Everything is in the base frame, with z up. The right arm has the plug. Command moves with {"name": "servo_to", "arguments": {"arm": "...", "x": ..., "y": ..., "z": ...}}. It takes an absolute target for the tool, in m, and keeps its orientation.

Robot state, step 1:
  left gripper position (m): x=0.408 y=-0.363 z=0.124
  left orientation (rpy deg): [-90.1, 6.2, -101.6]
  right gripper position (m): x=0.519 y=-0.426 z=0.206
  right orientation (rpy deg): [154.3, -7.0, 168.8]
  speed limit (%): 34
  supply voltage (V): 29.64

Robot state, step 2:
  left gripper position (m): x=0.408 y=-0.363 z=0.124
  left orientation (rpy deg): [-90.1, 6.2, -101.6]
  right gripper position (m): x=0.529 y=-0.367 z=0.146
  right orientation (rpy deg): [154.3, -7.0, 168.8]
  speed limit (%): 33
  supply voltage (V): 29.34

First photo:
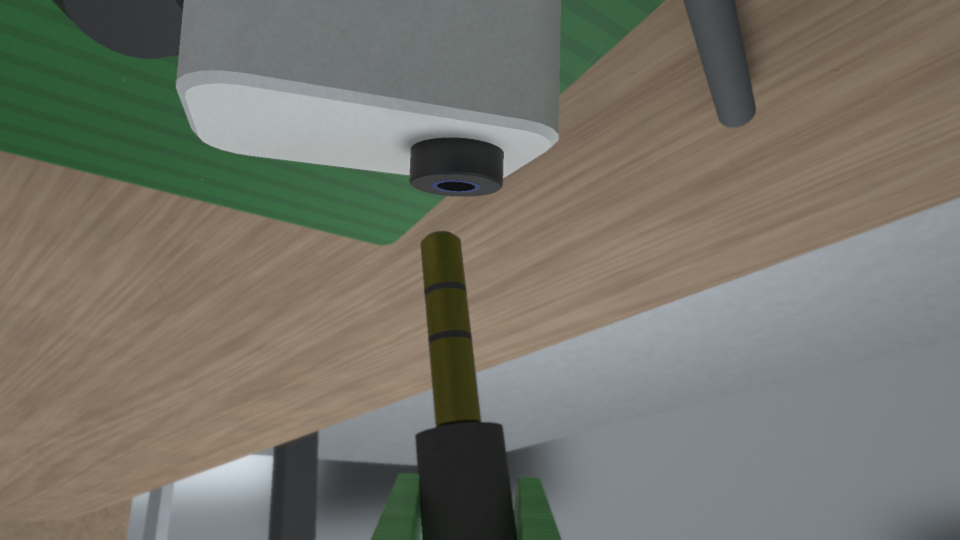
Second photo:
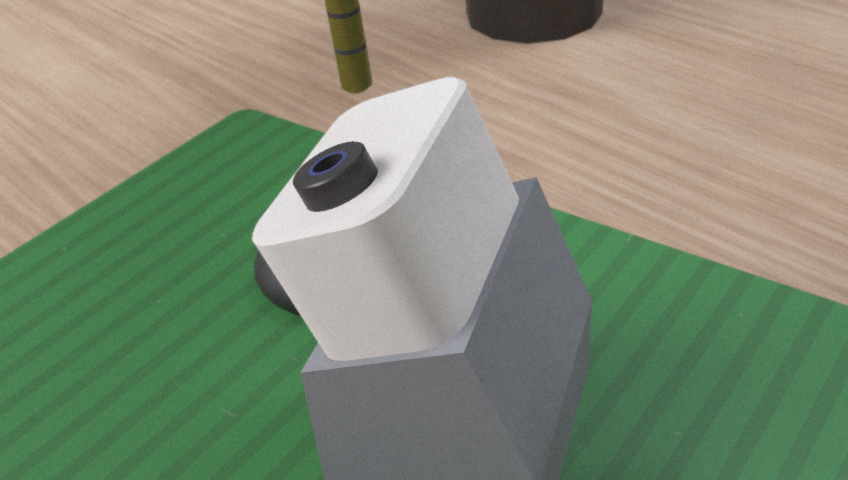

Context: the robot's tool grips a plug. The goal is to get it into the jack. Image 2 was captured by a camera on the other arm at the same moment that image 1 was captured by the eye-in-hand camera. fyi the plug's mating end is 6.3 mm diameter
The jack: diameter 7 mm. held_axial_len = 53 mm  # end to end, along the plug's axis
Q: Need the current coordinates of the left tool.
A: x=0.408 y=-0.363 z=0.124
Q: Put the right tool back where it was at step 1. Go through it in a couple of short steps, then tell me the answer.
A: Now at x=0.529 y=-0.367 z=0.146
Move by x=-0.010 y=-0.059 z=0.060
x: 0.529 - 0.010 = 0.519
y: -0.367 - 0.059 = -0.426
z: 0.146 + 0.060 = 0.206
=> {"name": "servo_to", "arguments": {"arm": "right", "x": 0.519, "y": -0.426, "z": 0.206}}
